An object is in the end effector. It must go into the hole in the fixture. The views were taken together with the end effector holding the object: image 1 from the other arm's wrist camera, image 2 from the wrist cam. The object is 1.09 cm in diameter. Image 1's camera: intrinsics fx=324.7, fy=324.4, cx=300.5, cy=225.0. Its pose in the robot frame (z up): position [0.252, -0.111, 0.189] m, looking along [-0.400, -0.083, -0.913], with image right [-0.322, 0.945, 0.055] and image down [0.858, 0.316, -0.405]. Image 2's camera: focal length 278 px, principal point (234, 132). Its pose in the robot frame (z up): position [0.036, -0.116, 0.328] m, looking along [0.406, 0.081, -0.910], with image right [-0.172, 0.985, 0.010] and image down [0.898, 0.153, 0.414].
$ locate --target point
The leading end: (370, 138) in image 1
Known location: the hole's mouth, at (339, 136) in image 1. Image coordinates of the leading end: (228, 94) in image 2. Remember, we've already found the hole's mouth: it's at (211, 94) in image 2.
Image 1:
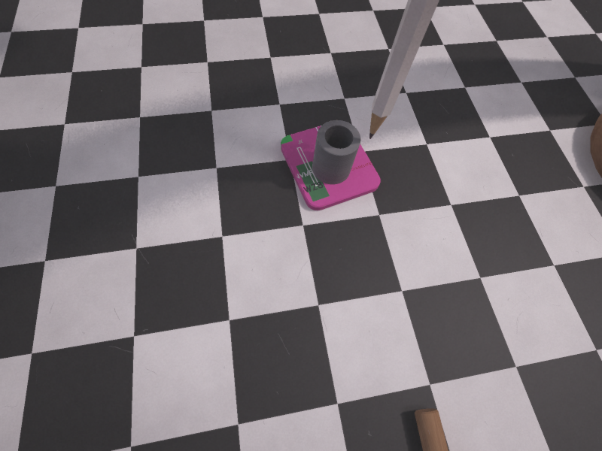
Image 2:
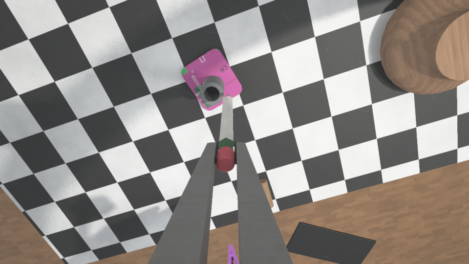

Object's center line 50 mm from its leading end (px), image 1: (398, 63)
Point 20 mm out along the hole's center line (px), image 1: (345, 112)
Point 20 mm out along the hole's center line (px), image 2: (210, 99)
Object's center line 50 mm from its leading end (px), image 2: (227, 109)
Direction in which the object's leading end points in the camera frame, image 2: [-0.01, -0.41, 0.91]
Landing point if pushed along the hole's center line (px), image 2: (228, 93)
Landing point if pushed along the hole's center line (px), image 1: (369, 140)
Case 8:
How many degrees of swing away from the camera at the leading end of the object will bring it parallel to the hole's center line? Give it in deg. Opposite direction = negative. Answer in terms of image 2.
0
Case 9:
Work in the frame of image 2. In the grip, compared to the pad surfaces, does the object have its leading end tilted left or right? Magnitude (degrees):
0°
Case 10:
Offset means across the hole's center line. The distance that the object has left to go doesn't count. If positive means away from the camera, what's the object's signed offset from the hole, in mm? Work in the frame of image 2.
-3.2 mm
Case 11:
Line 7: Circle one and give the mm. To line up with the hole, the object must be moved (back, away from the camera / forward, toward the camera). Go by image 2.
Back, away from the camera, 3.2 mm
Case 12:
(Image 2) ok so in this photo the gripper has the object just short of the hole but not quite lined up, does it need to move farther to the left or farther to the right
farther to the left
